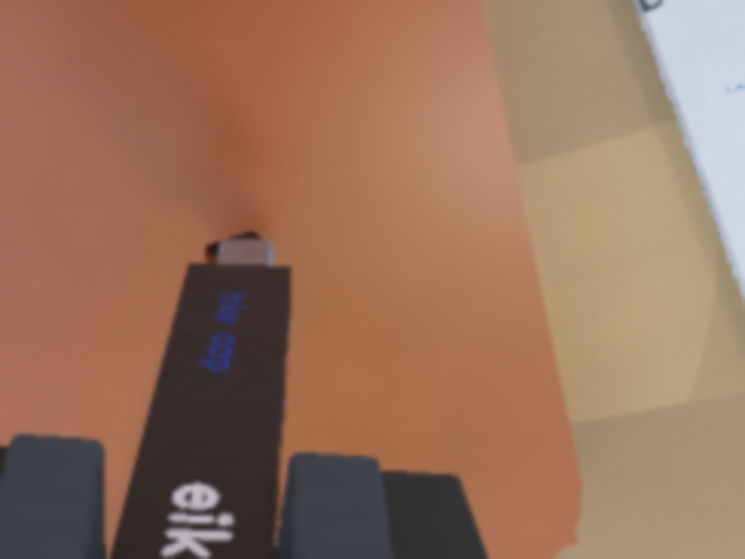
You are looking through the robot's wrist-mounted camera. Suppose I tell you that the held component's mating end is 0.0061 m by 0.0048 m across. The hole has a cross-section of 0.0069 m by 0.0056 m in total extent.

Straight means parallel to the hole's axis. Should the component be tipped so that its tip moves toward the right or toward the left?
Its tip should move toward the left.

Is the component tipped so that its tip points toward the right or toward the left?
Its tip points toward the right.

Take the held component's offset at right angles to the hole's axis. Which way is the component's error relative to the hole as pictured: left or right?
Right

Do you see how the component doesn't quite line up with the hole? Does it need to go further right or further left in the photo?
It needs to go further left.

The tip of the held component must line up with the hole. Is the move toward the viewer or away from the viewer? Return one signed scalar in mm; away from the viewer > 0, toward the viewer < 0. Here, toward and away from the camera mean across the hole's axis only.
1.7

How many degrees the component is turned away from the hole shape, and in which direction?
20° clockwise

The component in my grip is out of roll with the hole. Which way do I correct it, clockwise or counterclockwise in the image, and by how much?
Counterclockwise, by 20°.

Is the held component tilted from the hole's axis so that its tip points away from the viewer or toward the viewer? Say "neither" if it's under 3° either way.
away

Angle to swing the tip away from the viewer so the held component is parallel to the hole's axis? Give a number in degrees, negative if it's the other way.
-8

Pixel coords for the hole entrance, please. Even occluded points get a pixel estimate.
(235, 253)

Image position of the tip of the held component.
(247, 253)

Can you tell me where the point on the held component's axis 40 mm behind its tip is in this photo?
(211, 477)

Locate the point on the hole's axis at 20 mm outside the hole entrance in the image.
(231, 367)

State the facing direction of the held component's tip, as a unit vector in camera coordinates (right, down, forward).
[0.06, -0.54, 0.84]

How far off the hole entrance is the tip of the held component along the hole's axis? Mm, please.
2.7 mm

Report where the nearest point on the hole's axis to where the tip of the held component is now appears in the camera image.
(235, 267)

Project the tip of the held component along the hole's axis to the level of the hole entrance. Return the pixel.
(247, 240)
